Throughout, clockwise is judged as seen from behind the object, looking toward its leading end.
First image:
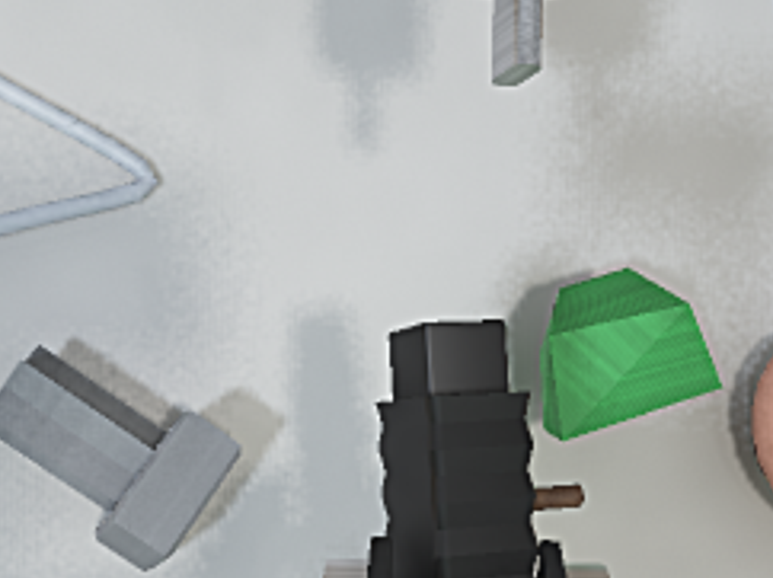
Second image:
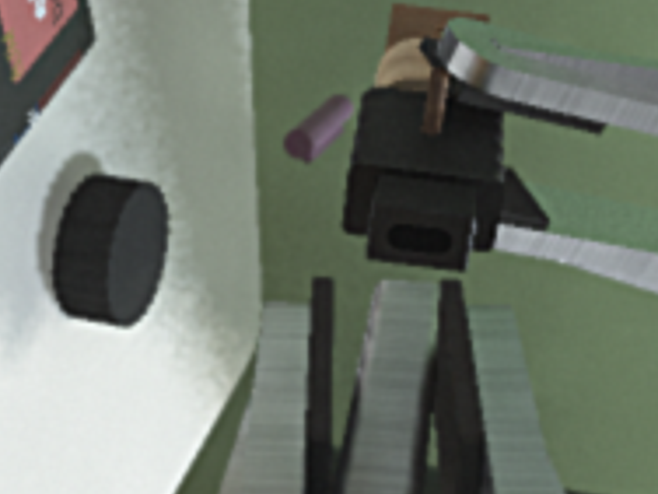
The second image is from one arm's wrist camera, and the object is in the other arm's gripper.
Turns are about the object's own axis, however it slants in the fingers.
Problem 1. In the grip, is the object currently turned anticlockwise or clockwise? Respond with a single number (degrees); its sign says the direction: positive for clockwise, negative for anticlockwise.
17
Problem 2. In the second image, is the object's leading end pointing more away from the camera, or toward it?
toward
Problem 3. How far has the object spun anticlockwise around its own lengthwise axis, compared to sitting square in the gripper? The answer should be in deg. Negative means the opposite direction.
-17
